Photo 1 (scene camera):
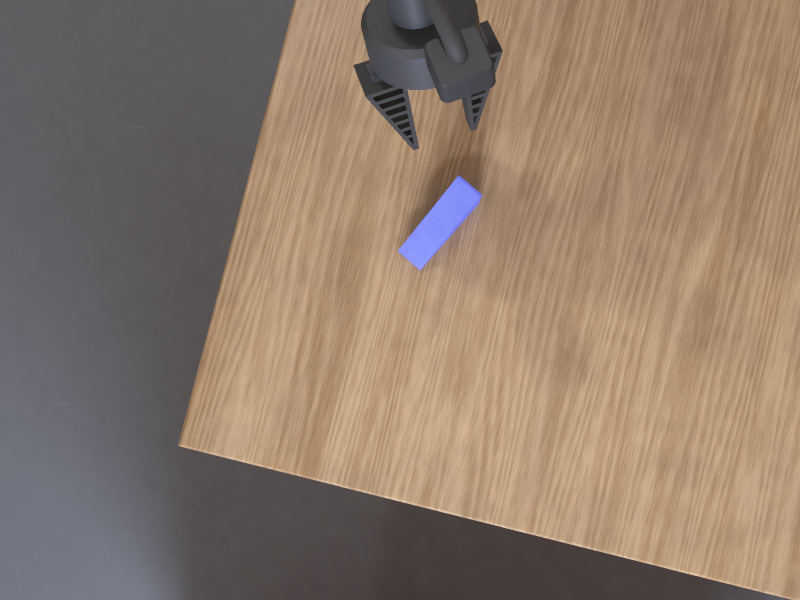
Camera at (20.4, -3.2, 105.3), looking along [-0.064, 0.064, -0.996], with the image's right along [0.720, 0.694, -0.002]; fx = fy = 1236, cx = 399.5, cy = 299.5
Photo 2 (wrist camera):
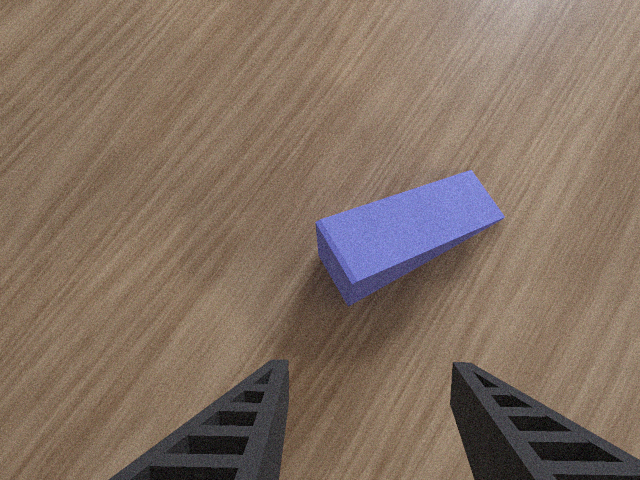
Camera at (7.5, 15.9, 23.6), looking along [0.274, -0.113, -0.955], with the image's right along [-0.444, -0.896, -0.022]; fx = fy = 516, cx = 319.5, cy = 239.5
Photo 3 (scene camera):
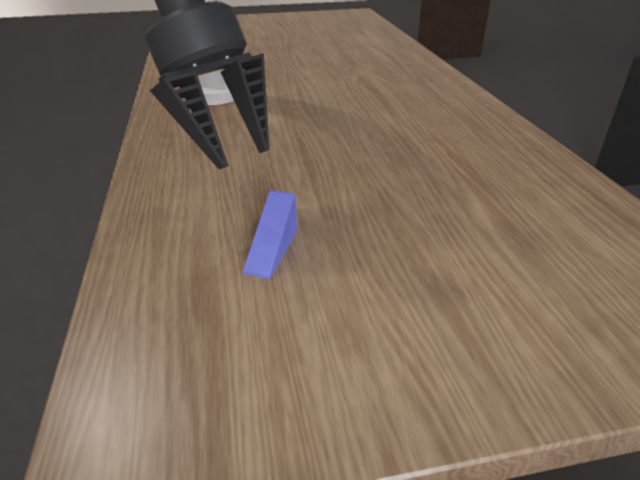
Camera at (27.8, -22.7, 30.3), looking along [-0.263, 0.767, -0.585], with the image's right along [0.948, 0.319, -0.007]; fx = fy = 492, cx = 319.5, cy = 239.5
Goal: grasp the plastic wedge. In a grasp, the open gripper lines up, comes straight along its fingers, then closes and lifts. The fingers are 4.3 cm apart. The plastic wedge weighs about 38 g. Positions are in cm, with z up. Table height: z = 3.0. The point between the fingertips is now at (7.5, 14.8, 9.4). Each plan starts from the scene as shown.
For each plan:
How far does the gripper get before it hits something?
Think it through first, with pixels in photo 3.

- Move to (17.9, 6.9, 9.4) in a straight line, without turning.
Path of the gripper's tip: (244, 159) to (322, 223)
Height above the table: 6.4 cm to 6.4 cm
Nothing is in the way.
Answer: All the way

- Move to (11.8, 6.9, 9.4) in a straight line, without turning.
Path of the gripper's tip: (244, 159) to (250, 209)
Height above the table: 6.4 cm to 6.4 cm
Nothing is in the way.
Answer: All the way

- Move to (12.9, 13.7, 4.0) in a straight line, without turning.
Path of the gripper's tip: (244, 159) to (296, 222)
Height above the table: 6.4 cm to 1.0 cm
After 5.0 cm, a finger hits the plastic wedge at (264, 209).
Answer: About 5.0 cm

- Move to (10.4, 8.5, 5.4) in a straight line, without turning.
Path of the gripper's tip: (244, 159) to (248, 236)
Height above the table: 6.4 cm to 2.4 cm
After 4.6 cm, a finger hits the plastic wedge at (269, 191).
Answer: About 4.6 cm

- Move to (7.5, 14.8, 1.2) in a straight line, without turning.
Path of the gripper's tip: (244, 159) to (252, 230)
Height above the table: 6.4 cm to -1.8 cm
After 6.1 cm, a finger hits the table at (227, 223).
Answer: About 6.1 cm
